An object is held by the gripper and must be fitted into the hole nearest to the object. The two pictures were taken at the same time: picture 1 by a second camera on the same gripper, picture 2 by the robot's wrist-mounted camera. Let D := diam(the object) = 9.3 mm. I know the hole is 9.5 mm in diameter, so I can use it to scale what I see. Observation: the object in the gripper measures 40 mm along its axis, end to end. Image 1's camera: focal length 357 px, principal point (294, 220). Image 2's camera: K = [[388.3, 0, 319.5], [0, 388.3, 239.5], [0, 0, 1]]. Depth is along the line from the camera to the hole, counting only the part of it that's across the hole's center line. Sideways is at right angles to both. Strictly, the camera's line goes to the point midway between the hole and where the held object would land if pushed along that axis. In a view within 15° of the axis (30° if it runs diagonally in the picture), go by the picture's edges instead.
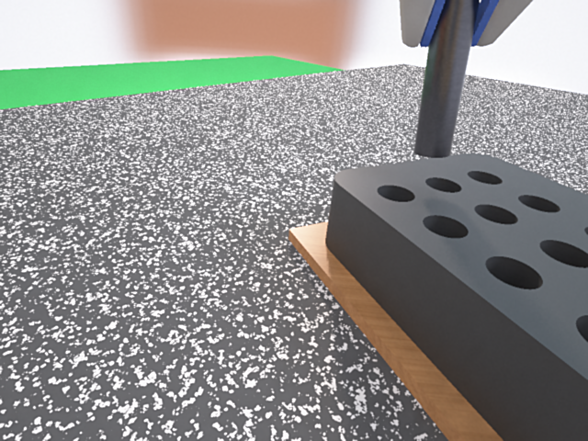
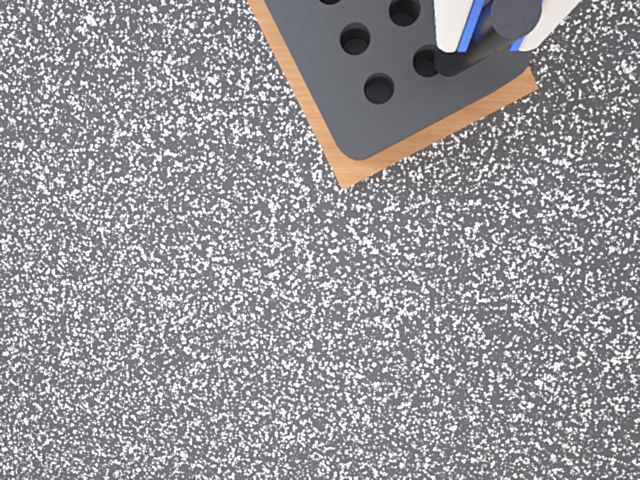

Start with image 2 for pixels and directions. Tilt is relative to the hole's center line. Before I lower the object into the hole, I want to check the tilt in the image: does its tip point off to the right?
No

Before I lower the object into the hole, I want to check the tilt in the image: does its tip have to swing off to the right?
Yes

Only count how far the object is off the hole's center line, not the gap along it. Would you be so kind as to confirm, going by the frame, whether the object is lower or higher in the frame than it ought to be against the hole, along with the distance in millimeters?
Lower, 2 mm

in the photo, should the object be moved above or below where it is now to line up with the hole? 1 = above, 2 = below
1

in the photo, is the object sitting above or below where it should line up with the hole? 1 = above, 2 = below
2

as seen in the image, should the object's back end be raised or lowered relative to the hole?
it should be raised.

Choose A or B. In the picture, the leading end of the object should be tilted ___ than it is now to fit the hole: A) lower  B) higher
A

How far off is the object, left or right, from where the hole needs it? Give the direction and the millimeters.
5 mm right
